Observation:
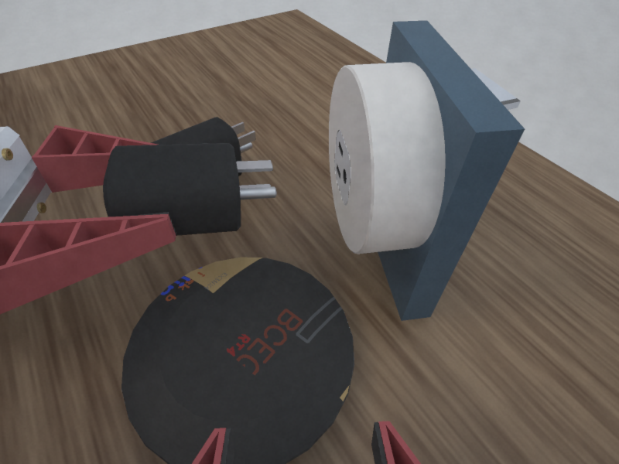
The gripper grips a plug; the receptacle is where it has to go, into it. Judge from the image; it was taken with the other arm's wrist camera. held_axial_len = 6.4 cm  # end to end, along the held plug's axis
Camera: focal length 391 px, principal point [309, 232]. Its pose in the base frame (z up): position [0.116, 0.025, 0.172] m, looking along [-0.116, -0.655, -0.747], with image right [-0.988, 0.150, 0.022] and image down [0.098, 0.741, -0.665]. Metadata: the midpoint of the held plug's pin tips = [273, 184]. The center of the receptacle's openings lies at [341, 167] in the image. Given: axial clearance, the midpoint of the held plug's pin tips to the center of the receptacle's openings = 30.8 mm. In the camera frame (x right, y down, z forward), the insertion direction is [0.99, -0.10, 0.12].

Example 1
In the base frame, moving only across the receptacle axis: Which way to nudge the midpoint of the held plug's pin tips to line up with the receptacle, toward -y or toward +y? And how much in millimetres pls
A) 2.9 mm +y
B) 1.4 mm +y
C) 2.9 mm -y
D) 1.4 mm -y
C

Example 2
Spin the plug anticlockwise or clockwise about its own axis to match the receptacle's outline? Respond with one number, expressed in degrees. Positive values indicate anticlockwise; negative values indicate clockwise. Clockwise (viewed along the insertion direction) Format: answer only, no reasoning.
-5.7

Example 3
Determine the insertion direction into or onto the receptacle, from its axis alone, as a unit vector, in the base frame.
[-1.00, 0.00, 0.00]

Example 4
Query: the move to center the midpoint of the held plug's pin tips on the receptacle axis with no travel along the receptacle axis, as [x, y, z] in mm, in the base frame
[0.0, -2.9, 3.7]

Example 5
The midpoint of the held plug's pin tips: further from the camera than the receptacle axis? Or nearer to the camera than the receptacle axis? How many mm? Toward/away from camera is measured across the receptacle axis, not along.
further, 0.2 mm

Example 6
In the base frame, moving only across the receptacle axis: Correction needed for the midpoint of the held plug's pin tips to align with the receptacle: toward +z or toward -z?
+z

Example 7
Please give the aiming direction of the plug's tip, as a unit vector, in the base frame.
[-0.99, -0.06, -0.10]

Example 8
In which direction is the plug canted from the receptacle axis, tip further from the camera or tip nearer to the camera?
further

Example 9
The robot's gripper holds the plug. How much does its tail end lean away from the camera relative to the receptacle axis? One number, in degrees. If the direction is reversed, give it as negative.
-6.5

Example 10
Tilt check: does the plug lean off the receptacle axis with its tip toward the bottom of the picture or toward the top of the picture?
down
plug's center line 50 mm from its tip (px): [152, 190]
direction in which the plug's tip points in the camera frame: [0.97, -0.08, 0.23]
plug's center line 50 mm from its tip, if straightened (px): [155, 194]
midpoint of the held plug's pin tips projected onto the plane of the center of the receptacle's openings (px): [342, 178]
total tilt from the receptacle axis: 6.8 deg
